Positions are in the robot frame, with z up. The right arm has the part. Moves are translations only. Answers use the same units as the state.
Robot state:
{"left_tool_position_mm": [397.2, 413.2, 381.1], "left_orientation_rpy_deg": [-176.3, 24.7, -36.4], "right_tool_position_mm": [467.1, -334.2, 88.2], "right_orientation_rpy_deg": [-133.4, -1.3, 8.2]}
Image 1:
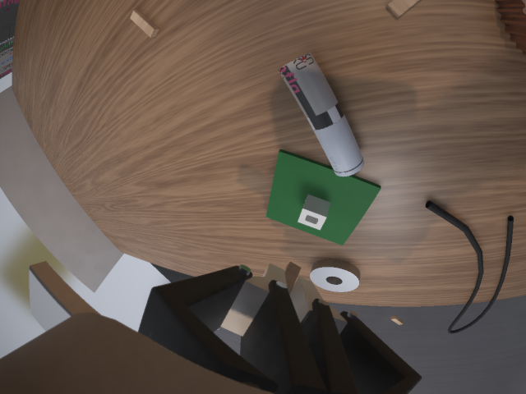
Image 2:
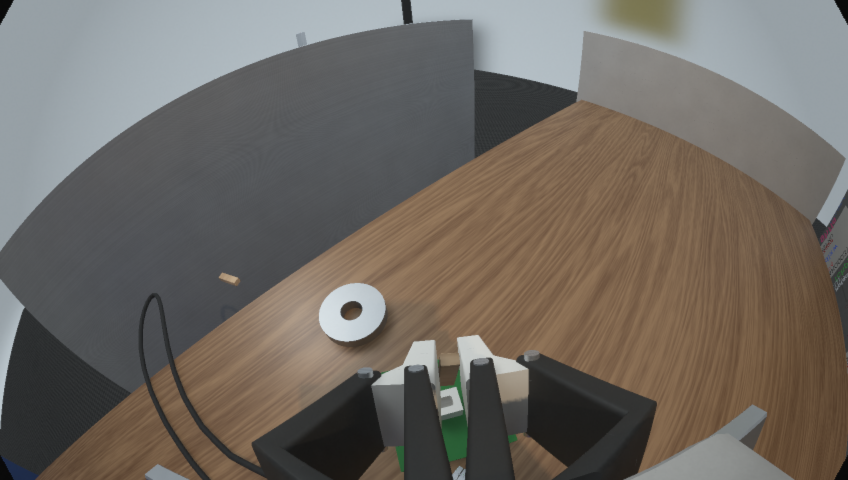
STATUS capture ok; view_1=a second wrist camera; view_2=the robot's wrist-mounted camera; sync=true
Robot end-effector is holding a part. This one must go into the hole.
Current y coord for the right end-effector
-334.2 mm

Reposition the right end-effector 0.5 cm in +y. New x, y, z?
[467.1, -329.2, 88.2]
